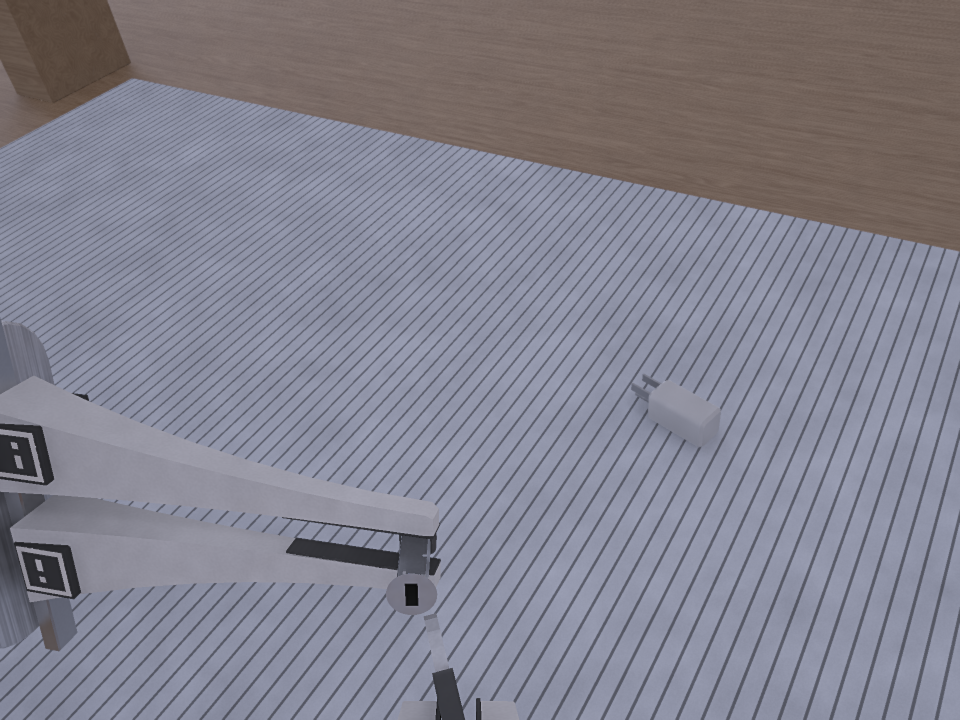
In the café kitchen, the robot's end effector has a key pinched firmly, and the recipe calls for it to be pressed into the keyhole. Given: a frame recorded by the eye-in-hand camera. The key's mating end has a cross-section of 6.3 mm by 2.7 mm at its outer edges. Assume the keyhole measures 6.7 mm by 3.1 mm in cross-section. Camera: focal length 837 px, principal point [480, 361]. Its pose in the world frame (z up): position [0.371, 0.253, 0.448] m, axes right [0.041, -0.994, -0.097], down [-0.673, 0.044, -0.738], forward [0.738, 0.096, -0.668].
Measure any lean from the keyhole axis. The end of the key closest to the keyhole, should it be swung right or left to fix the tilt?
It should be swung right.

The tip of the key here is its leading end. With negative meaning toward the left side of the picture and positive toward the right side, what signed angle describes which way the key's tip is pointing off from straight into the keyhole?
-11°

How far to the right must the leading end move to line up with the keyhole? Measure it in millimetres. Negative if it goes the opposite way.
-4.7

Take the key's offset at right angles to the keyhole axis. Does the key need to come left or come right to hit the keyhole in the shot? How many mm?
Left, 4.7 mm

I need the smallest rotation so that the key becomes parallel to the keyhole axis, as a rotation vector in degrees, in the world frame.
[-4, 1, -10]

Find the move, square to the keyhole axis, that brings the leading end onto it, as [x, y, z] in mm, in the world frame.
[-4.0, 6.5, -10.0]

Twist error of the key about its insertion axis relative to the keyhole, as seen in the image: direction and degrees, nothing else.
counterclockwise 9°

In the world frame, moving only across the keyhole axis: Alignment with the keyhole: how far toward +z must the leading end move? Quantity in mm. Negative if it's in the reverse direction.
-10.0

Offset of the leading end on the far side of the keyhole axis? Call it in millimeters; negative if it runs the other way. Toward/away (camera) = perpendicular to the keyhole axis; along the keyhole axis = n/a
-11.7

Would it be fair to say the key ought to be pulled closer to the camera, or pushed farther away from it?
pushed
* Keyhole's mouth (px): [411, 594]
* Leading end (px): [430, 618]
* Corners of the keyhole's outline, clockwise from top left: [404, 583], [417, 583], [418, 605], [405, 605]
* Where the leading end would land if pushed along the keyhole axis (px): [434, 555]
